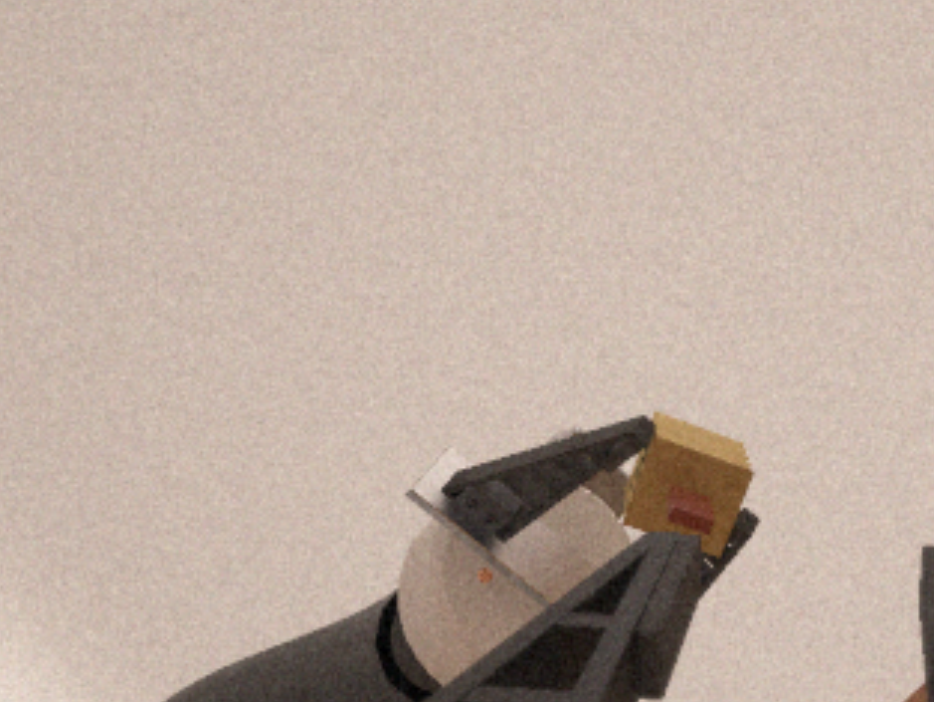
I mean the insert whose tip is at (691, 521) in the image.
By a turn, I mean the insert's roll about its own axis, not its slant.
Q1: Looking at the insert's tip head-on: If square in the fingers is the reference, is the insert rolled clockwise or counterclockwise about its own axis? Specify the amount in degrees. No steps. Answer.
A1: 23° counterclockwise
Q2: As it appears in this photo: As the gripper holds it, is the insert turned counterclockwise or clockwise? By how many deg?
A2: 23° counterclockwise
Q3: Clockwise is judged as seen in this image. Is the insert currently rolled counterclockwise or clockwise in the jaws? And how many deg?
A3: 23° counterclockwise
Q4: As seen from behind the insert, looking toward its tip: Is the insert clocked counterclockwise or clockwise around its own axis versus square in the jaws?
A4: clockwise
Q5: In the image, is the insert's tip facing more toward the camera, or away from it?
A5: toward
